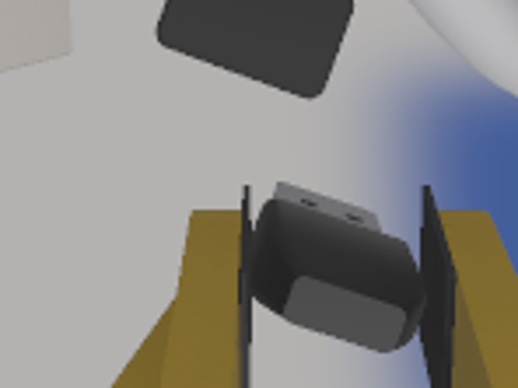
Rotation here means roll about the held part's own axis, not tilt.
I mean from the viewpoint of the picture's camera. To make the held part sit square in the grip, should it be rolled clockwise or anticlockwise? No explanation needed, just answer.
Anticlockwise
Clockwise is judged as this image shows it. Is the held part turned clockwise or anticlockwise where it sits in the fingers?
Clockwise
